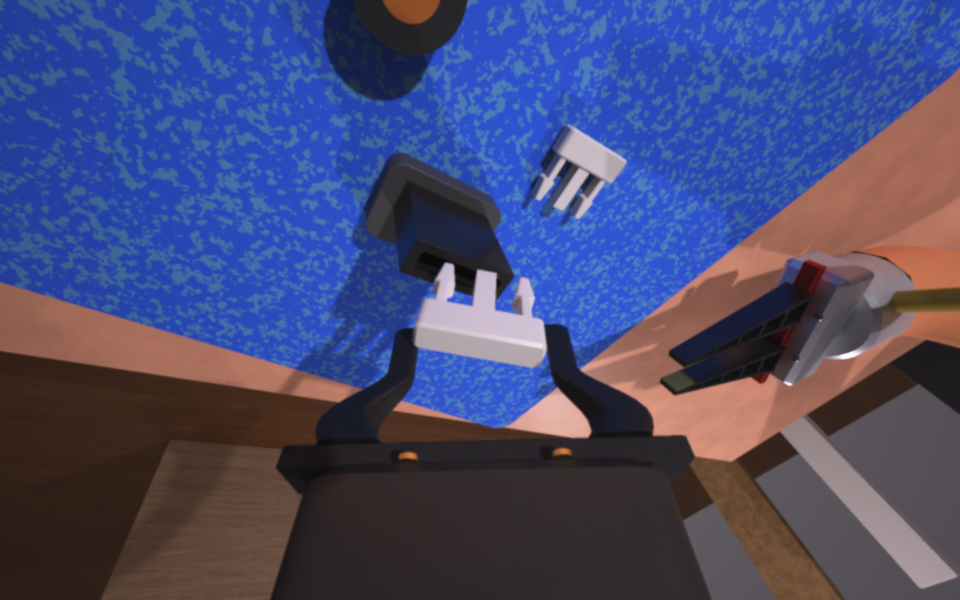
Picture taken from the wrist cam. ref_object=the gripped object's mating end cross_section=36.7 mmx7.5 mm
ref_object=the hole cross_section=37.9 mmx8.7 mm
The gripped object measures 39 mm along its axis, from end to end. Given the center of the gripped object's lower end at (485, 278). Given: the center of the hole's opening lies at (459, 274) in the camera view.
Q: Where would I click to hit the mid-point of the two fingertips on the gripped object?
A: (481, 328)
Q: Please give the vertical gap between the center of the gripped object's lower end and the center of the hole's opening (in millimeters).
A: 10 mm
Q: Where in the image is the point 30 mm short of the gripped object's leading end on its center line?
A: (480, 328)
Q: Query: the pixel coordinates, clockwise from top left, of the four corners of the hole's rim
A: (422, 250), (502, 281), (492, 295), (412, 268)
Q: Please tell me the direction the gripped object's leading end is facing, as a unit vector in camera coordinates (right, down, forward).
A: [0.06, -0.58, 0.81]
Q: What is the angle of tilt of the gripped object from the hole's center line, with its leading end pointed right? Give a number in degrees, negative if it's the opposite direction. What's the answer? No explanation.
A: 14
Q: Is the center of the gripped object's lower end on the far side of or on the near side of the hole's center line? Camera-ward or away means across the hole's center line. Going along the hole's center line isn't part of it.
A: near side
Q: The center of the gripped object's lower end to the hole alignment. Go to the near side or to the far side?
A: far side
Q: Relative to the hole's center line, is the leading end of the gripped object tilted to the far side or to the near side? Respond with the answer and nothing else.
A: far side
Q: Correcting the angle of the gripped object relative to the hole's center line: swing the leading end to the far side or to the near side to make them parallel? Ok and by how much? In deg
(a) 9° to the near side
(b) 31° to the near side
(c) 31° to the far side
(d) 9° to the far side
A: a
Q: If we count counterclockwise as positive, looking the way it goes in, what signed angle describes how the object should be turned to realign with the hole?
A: -21°
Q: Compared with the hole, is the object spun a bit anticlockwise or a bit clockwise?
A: anticlockwise
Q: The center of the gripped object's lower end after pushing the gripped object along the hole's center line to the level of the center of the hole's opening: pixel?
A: (479, 264)
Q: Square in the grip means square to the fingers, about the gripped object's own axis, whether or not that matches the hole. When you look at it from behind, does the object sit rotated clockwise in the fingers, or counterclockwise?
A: clockwise
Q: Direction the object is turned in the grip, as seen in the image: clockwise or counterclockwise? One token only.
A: clockwise
